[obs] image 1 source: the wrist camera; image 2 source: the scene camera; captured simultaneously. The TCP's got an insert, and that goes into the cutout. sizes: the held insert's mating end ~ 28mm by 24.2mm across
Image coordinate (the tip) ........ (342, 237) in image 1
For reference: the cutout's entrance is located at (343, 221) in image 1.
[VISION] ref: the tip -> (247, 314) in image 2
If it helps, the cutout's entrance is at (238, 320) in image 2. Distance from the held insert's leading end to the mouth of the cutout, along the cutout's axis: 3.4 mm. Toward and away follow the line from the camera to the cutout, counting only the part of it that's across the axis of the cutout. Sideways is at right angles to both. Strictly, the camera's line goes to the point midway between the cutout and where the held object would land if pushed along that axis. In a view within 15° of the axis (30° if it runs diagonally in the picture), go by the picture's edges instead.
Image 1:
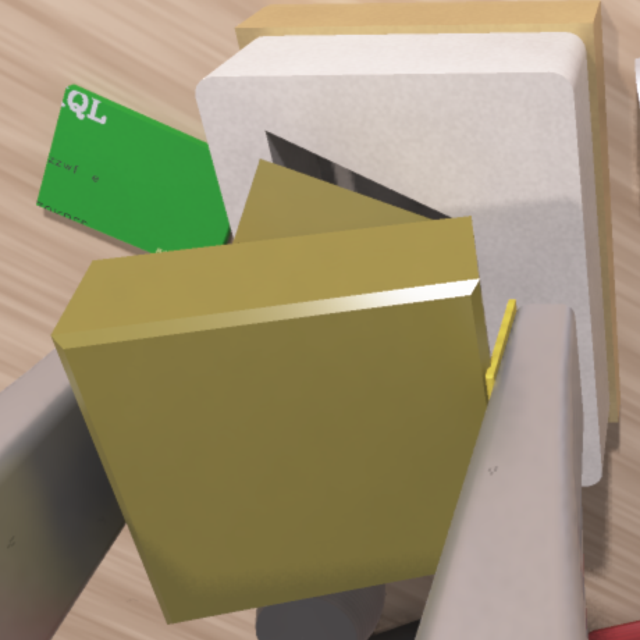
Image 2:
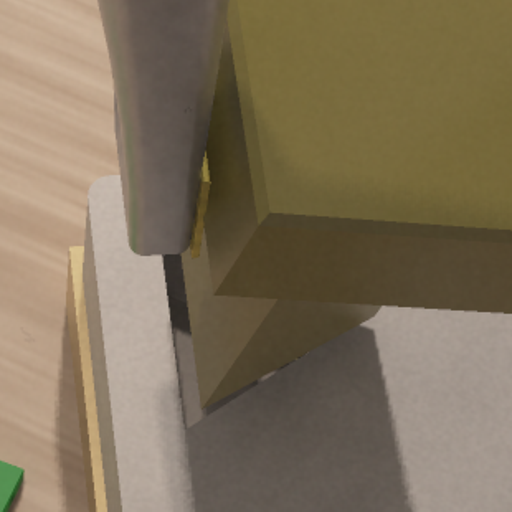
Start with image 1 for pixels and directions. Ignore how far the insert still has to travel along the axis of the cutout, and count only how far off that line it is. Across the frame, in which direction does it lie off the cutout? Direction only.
right
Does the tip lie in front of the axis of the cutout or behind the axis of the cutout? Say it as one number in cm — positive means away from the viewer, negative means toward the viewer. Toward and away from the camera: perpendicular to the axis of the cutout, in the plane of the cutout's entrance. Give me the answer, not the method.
0.04
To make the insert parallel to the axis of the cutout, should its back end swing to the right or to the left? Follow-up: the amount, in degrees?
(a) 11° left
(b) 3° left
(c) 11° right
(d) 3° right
a
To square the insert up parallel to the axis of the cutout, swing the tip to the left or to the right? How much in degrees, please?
11° right
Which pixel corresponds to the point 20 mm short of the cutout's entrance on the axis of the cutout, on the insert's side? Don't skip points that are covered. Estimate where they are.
(296, 290)
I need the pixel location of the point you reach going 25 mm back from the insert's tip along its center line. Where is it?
(330, 330)
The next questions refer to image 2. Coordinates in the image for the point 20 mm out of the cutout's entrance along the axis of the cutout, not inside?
(253, 236)
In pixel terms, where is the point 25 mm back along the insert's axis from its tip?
(319, 207)
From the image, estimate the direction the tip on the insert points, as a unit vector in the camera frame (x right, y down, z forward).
[-0.26, 0.55, 0.80]
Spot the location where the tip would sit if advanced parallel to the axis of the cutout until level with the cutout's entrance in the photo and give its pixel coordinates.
(244, 327)
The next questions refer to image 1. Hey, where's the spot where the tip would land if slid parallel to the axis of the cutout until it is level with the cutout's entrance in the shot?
(349, 227)
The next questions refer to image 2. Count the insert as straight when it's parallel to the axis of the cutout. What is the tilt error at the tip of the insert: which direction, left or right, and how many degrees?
Left, 13°
